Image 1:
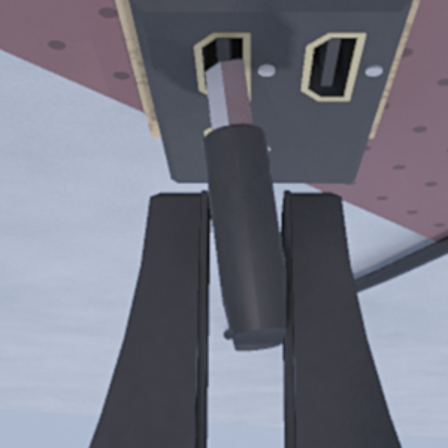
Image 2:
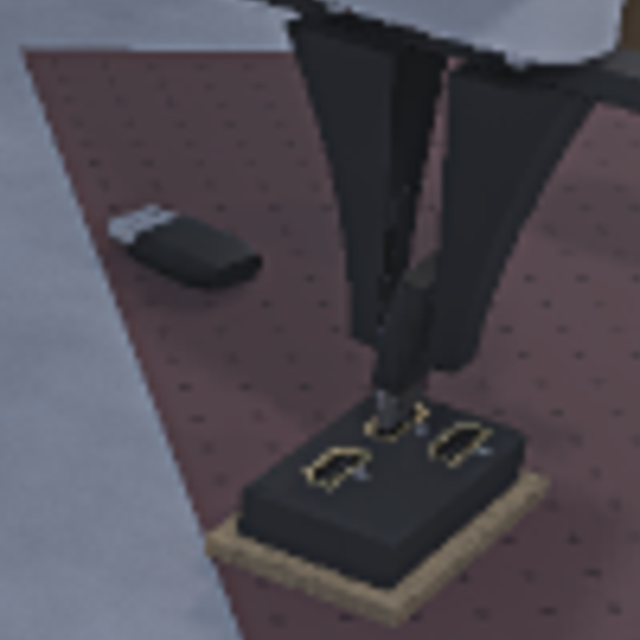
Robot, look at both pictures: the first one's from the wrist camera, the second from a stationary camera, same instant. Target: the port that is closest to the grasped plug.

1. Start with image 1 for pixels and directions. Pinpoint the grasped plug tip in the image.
[225, 87]
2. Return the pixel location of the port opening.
[223, 69]
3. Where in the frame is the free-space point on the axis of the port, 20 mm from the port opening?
[221, 223]
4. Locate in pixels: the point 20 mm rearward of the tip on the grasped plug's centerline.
[246, 244]
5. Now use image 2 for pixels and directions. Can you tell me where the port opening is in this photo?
[395, 420]
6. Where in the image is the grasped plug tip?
[395, 412]
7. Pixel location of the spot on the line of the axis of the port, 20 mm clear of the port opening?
[407, 323]
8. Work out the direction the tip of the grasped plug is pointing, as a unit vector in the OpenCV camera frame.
[-0.18, 0.82, 0.54]
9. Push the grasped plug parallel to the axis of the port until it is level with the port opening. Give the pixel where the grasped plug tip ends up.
[394, 422]
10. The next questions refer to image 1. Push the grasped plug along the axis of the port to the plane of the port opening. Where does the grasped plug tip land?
[225, 72]
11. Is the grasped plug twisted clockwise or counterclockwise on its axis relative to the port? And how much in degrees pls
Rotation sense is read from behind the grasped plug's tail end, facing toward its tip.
0 degrees
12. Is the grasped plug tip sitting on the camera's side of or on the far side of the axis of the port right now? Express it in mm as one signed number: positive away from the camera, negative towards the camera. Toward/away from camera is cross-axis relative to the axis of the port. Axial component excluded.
1
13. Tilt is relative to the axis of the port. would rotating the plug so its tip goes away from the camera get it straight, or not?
yes
